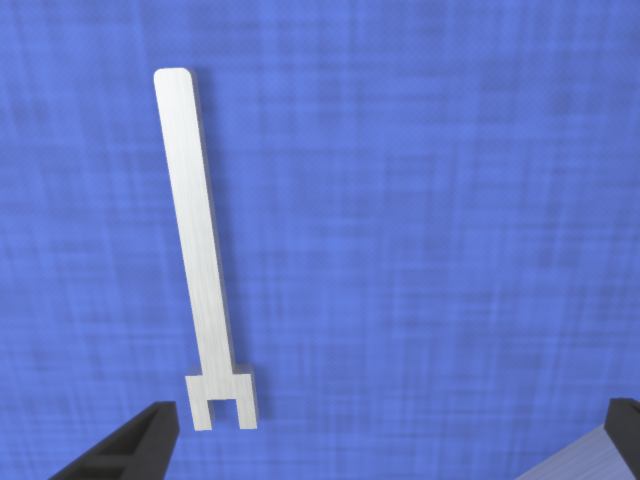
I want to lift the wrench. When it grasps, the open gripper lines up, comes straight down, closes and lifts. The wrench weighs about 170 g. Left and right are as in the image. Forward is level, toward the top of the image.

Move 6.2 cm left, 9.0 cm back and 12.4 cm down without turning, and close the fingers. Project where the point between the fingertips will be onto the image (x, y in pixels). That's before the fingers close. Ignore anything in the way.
(222, 385)

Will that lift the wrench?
Yes

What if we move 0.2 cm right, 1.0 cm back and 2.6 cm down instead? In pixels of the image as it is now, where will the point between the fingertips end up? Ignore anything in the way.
(384, 372)

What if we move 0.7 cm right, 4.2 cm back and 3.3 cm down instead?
(393, 454)

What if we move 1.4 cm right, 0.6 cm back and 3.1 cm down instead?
(432, 345)

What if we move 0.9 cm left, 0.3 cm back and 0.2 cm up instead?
(341, 434)

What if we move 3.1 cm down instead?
(374, 323)

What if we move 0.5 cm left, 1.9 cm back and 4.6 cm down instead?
(350, 354)

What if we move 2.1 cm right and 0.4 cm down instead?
(498, 399)
